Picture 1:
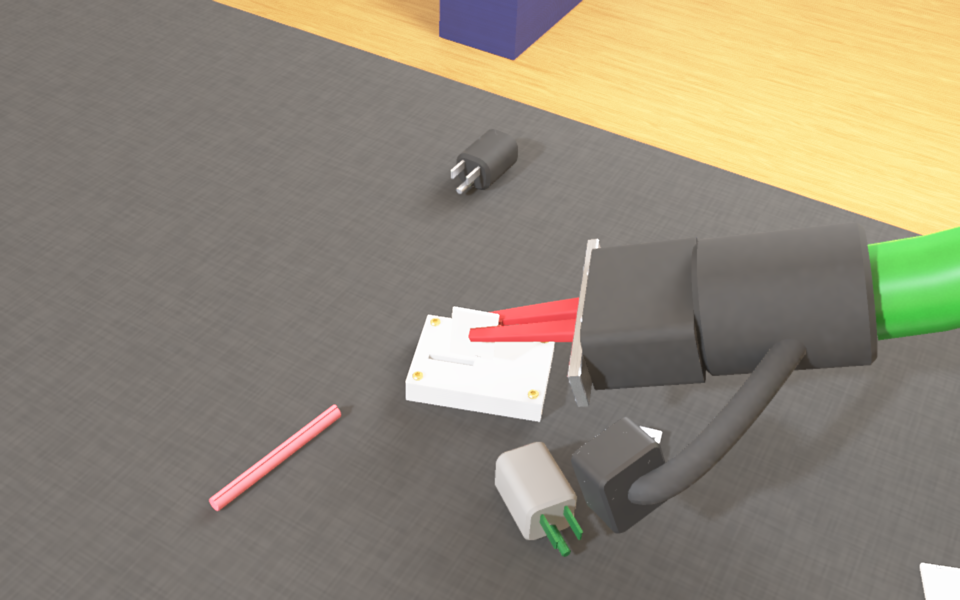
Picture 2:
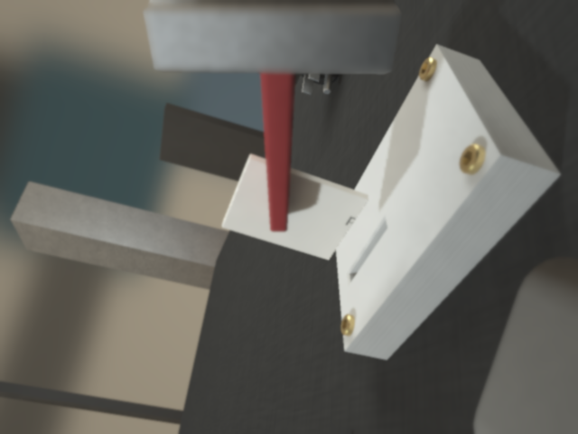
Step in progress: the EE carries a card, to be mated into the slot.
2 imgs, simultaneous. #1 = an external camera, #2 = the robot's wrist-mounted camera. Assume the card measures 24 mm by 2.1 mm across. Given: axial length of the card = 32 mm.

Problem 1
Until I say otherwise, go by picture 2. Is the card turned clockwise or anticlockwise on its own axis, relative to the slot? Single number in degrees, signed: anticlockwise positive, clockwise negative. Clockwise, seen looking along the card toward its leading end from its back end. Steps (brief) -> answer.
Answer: Across its leading end, its midline runs from (328, 257) to (368, 197)
Matched to the slot, that would run from (328, 256) to (368, 197)
So it's rolled about 1° anticlockwise
Final answer: 1
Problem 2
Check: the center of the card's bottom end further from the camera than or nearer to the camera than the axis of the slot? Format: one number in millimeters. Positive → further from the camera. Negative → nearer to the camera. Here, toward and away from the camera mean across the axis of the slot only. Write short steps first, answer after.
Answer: Picture 2: leading end at (347, 229), slot at (365, 252)
Picture 1: leading end at (471, 355), slot at (450, 359)
Let g be the gap along the axis, d the offset away from picture 2's camera, and s the offset downward in picture 2
s ≈ -5.1 mm
In picture 2 it looks 6.2 mm out along the axis: 0.93 g + 0.38 d + 0.01 s = 6.2
In picture 1 it looks 11.0 mm across the axis (right is positive): -0.51 d - 0.86 s = 11.0
Solving: g = 12.0 mm, d = -13.0 mm
Final answer: -13.0
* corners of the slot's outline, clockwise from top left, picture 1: (428, 353), (474, 360), (473, 365), (427, 358)
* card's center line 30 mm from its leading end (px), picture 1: (475, 314)
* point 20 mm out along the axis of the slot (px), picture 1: (451, 333)
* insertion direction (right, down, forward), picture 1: [-0.03, 0.74, 0.68]
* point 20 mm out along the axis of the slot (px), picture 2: (304, 236)
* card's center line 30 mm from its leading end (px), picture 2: (242, 195)
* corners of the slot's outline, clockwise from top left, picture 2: (384, 218), (386, 228), (348, 283), (347, 273)
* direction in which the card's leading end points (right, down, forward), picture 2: [0.93, 0.30, 0.22]
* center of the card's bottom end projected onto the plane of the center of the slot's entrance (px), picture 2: (387, 239)
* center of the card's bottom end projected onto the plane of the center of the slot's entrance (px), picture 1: (470, 370)
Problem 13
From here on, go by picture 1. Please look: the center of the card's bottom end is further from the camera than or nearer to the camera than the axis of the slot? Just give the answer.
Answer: nearer
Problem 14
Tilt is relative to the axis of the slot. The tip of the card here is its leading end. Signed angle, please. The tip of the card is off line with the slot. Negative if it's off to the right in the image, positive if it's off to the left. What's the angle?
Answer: 3°
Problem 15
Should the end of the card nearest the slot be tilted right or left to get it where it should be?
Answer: right
